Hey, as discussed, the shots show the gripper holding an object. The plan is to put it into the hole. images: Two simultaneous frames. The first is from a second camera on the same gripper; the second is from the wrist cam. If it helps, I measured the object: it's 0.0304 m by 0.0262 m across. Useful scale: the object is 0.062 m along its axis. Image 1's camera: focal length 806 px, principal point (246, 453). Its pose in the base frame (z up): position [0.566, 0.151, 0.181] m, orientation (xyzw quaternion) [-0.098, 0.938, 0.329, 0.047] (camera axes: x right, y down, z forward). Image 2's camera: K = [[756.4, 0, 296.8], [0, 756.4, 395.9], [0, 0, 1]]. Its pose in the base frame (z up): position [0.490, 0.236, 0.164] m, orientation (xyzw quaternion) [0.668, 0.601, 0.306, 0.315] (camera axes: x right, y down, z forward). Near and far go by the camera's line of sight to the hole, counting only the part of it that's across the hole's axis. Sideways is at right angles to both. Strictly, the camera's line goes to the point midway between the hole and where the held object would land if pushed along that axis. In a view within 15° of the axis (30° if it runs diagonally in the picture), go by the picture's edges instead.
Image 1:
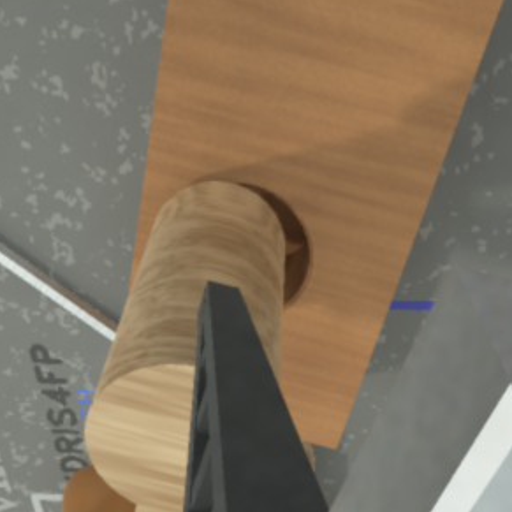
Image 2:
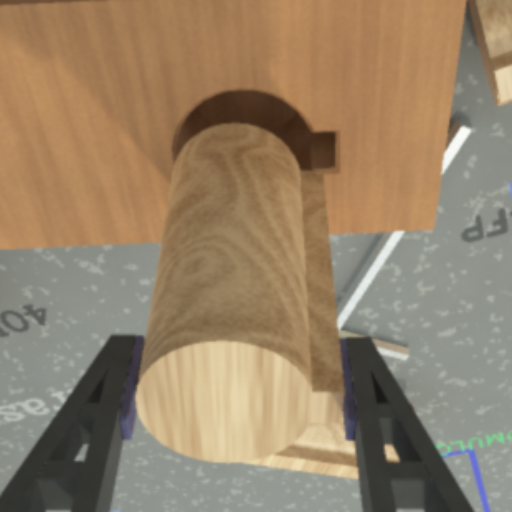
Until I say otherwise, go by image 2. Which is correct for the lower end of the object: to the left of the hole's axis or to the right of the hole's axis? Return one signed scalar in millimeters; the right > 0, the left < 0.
-1.6
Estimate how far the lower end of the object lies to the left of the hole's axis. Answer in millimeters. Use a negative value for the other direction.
1.6
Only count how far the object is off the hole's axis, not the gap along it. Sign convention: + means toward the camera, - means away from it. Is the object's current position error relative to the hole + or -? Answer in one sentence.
The error is -.
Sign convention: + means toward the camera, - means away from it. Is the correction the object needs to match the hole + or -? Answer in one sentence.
The correction is +.
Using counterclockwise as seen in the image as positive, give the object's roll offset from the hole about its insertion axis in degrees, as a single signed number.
-4
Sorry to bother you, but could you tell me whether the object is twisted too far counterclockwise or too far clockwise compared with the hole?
Clockwise
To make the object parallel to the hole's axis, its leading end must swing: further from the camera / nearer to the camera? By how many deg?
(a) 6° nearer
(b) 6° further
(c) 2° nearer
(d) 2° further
a
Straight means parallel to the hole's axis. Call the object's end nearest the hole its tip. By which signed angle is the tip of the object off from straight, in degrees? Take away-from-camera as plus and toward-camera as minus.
+6°
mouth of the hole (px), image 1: (239, 256)
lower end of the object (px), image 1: (218, 247)
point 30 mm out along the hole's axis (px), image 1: (211, 329)
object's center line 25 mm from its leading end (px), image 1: (206, 310)
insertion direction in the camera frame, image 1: [0.15, -0.61, 0.78]
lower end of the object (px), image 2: (237, 184)
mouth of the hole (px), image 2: (246, 156)
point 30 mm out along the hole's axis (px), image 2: (244, 256)
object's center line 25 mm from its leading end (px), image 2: (233, 257)
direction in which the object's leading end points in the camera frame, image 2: [-0.03, -0.72, 0.69]
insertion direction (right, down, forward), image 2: [-0.03, -0.79, 0.61]
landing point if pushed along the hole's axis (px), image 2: (237, 174)
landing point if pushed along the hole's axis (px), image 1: (220, 241)
